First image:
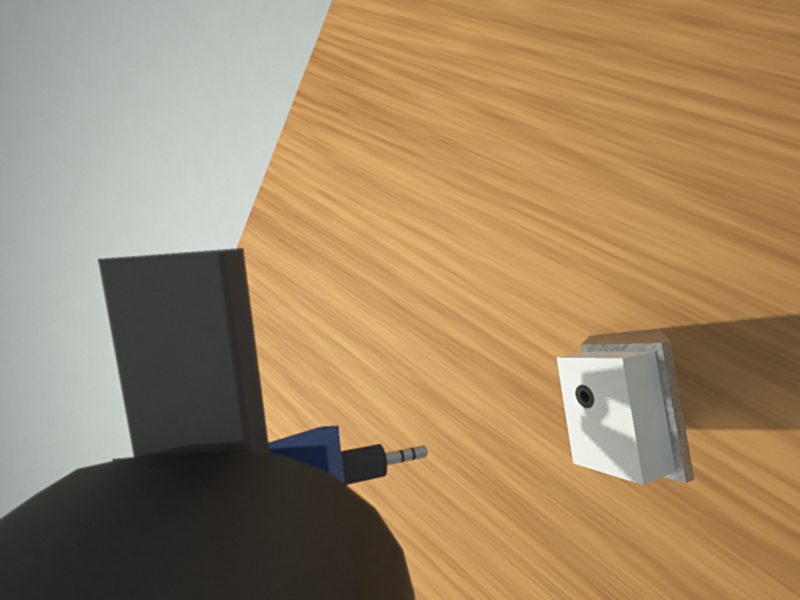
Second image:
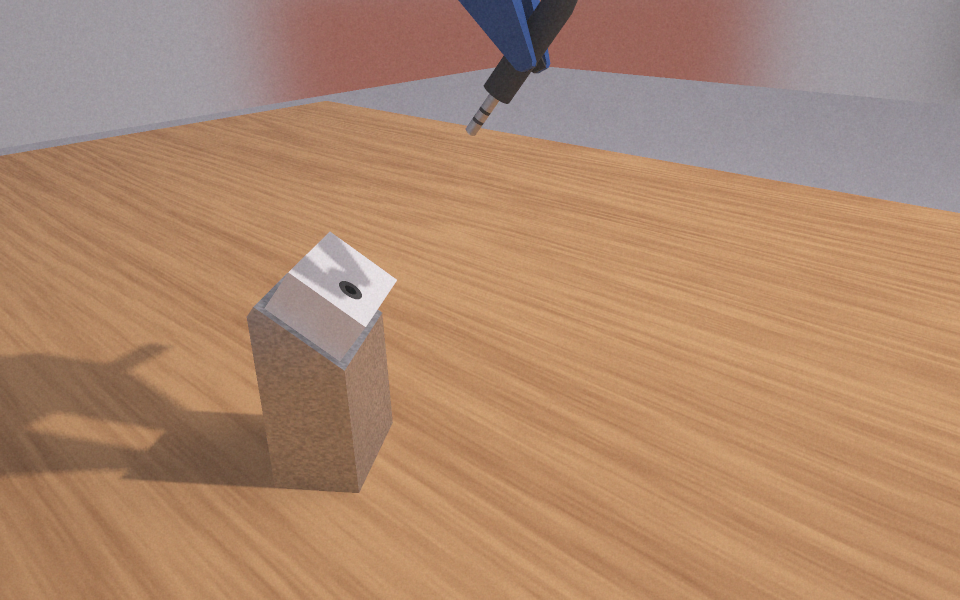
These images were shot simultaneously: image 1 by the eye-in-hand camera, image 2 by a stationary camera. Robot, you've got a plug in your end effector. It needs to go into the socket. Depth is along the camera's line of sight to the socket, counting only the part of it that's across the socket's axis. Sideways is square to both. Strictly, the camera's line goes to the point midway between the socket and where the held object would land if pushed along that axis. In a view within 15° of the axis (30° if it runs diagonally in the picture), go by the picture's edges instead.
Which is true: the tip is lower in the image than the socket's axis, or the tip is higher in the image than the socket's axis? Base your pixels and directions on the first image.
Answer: Lower
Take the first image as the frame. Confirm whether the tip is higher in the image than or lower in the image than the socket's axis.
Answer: Lower
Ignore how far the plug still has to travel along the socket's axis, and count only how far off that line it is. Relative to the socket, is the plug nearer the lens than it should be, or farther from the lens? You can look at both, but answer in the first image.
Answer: Farther
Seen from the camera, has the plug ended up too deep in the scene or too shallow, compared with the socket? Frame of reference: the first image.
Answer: Too deep
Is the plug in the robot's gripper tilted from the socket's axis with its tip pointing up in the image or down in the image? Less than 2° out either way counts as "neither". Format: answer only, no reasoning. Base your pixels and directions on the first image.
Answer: Down
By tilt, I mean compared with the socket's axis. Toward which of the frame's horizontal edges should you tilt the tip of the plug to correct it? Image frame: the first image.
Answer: Toward the top edge
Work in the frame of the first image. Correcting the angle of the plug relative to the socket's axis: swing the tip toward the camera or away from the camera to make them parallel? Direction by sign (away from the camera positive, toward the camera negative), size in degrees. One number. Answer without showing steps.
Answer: -2.1
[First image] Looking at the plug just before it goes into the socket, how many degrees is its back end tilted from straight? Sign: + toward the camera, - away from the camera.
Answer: +2.1°
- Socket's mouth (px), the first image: [584, 396]
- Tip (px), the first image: [425, 451]
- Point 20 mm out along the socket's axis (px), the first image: [539, 407]
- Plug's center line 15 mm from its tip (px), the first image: [378, 460]
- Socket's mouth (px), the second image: [350, 290]
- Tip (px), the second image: [469, 133]
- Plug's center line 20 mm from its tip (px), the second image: [508, 76]
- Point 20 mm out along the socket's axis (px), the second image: [384, 243]
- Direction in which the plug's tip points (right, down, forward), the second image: [-0.55, 0.69, 0.46]
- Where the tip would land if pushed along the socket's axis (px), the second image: [358, 287]
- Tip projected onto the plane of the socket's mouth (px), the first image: [583, 408]
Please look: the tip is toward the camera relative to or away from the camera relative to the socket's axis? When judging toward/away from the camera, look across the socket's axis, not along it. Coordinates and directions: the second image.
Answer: Away
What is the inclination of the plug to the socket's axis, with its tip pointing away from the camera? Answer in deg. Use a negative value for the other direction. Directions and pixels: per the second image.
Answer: +3.5
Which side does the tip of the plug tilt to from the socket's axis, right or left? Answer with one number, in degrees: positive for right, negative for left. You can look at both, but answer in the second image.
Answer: +1.2
